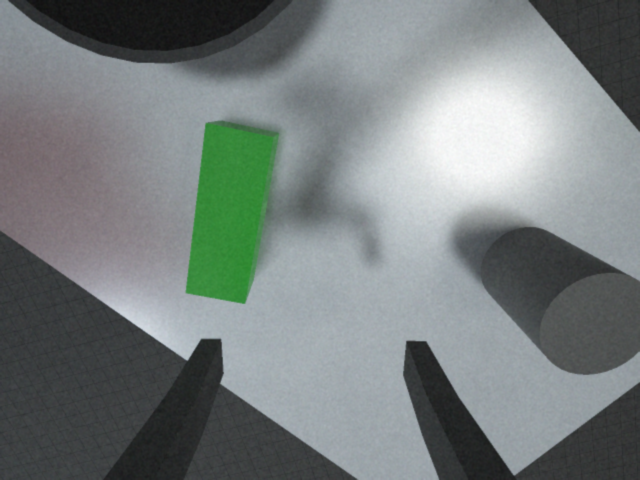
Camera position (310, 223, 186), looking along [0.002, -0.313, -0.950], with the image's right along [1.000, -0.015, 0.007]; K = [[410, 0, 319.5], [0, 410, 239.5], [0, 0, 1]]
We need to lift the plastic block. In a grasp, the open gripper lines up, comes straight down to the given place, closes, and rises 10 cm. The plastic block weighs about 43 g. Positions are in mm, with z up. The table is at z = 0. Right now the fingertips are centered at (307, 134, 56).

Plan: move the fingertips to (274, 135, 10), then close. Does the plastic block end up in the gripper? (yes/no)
no

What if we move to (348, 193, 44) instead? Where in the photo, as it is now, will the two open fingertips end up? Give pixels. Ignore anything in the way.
(331, 191) and (522, 194)

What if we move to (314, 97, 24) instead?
(260, 385) and (402, 387)
